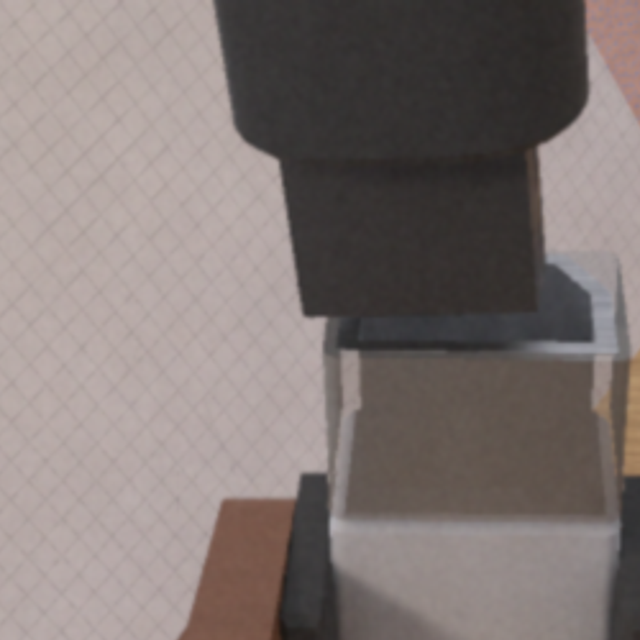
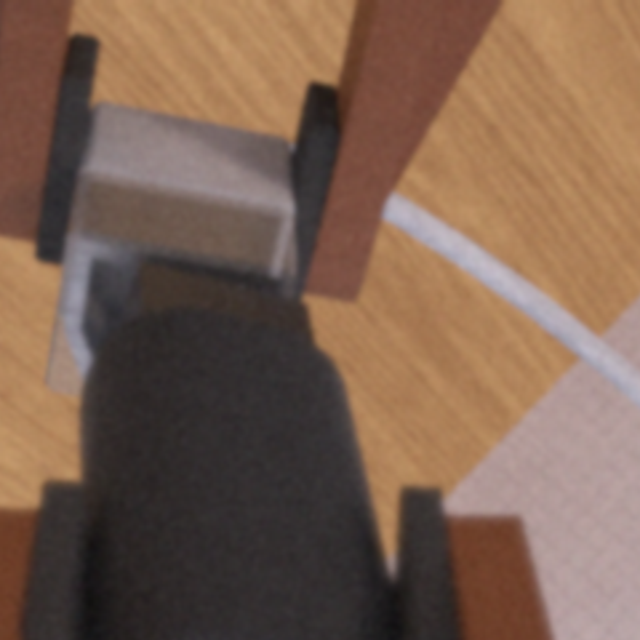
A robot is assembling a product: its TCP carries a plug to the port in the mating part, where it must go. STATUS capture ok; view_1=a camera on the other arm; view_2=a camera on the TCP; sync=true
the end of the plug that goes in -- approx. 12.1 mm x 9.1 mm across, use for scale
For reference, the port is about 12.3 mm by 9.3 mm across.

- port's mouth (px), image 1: (477, 301)
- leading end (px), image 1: (431, 278)
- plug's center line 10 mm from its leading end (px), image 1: (411, 95)
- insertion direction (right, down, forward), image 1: [-0.02, 0.80, 0.60]
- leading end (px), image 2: (204, 336)
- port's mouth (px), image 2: (168, 332)
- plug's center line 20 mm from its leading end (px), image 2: (225, 497)
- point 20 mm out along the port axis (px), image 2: (156, 484)
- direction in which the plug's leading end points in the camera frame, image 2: [-0.10, -0.62, 0.78]
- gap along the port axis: 2 mm
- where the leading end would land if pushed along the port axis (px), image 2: (205, 323)
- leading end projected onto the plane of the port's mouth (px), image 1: (431, 310)

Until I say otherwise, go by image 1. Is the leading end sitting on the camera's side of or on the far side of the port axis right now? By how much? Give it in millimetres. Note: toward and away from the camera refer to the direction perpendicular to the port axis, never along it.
1 mm to the camera's side

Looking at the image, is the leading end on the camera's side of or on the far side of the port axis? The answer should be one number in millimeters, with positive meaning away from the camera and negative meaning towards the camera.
-1

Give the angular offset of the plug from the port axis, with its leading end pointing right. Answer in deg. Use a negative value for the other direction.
5.2

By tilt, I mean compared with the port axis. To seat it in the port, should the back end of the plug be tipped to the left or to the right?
right

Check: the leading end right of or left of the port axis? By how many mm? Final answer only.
2 mm left

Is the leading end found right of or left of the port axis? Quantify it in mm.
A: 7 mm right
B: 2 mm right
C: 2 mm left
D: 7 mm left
C

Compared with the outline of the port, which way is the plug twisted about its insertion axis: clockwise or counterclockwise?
It's twisted clockwise.

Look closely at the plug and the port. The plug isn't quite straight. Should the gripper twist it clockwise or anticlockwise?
anticlockwise

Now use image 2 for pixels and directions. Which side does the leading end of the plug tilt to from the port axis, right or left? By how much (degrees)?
5.1° left

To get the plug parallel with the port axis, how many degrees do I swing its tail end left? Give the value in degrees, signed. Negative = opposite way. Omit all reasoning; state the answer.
5.1

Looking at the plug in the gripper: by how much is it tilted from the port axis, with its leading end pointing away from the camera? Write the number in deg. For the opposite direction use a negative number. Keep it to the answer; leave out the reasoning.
-0.9
